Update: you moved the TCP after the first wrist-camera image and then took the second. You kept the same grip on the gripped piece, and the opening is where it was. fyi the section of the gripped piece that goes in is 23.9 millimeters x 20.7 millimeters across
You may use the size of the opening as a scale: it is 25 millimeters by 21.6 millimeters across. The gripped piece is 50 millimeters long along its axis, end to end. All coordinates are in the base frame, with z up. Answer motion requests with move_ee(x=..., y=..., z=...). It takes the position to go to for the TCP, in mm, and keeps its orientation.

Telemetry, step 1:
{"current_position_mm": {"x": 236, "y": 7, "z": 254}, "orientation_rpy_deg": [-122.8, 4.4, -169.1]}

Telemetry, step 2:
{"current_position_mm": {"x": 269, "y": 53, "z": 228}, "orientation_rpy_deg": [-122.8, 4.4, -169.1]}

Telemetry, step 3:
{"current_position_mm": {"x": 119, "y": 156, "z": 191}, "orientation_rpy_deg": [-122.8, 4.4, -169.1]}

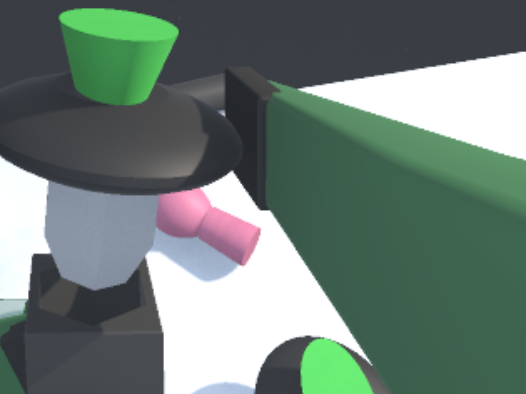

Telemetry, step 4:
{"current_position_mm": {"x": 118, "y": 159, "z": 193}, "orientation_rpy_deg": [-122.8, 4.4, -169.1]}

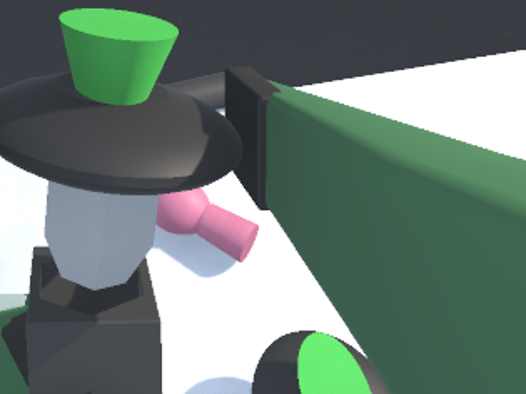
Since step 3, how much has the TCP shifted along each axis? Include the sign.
{"x": -1, "y": 3, "z": 2}
